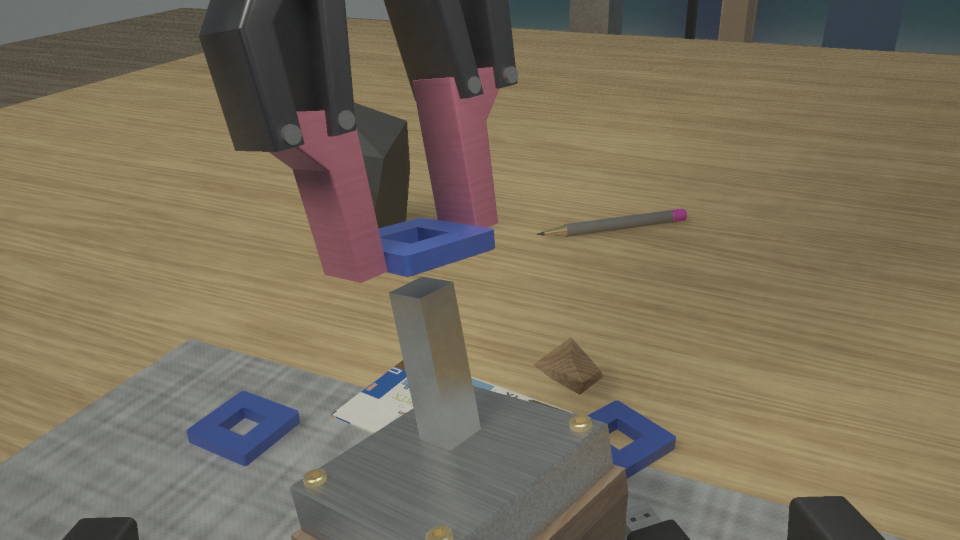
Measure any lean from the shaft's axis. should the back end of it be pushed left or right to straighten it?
left

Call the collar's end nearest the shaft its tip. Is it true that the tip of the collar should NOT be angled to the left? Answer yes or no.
yes

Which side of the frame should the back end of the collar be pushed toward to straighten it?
Left

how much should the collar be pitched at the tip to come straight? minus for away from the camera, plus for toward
-2°

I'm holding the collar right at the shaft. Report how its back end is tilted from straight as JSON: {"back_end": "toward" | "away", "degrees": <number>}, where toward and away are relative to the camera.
{"back_end": "away", "degrees": 2}

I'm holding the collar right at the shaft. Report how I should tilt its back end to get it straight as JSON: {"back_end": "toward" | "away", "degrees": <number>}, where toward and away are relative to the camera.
{"back_end": "toward", "degrees": 2}
